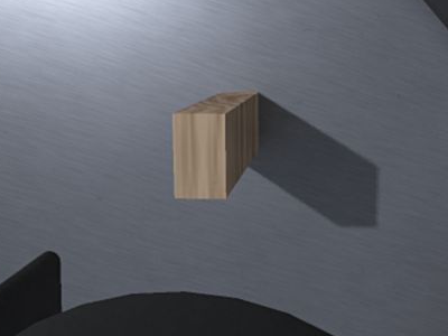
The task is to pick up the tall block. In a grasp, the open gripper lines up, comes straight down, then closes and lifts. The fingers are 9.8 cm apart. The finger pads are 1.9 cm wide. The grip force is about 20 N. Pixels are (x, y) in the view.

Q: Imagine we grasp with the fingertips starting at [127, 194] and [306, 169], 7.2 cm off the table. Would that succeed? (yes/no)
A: yes
